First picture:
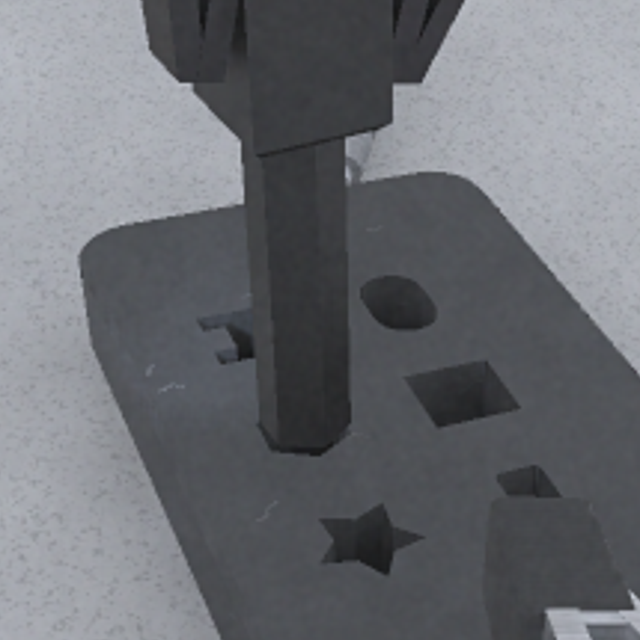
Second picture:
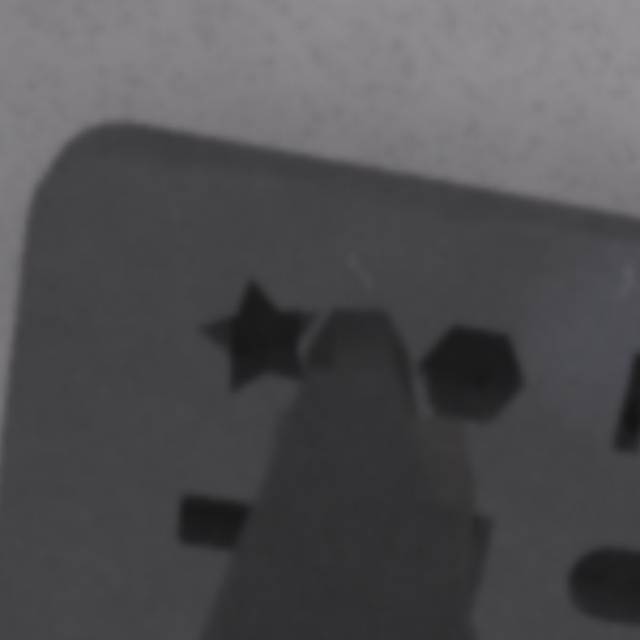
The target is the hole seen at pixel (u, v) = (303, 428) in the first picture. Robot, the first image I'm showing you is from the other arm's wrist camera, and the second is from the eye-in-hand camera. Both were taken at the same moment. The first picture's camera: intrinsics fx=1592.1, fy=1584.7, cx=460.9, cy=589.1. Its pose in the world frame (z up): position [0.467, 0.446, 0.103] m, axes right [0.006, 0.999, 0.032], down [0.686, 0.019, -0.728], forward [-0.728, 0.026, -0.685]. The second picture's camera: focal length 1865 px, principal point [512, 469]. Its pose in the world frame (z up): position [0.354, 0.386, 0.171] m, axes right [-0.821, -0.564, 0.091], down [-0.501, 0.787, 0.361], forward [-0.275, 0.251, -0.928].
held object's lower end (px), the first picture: [305, 422]
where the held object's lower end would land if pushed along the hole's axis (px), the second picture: [356, 320]
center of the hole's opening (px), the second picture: [471, 375]
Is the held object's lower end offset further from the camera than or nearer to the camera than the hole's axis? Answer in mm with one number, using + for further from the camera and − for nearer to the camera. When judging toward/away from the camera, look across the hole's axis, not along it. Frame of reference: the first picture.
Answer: -13.8
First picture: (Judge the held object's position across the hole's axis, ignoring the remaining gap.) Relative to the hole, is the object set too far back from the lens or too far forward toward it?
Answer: Too far forward toward the lens, 13.8 mm.
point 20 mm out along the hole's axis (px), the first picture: [297, 293]
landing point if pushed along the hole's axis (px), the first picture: [308, 498]
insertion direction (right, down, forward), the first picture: [-0.03, 0.73, 0.69]
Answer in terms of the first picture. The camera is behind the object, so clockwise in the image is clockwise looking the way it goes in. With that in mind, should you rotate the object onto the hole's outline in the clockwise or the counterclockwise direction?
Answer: Rotate it in the clockwise direction.
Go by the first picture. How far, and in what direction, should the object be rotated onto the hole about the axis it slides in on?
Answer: 7 degrees clockwise
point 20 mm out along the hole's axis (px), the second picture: [485, 439]
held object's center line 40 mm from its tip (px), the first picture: [290, 96]
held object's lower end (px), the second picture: [358, 352]
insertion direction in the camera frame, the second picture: [-0.09, -0.36, 0.93]
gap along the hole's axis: 11.4 mm
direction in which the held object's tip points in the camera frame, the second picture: [-0.09, -0.36, 0.93]
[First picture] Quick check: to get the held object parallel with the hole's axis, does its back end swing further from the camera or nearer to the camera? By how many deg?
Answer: 0°
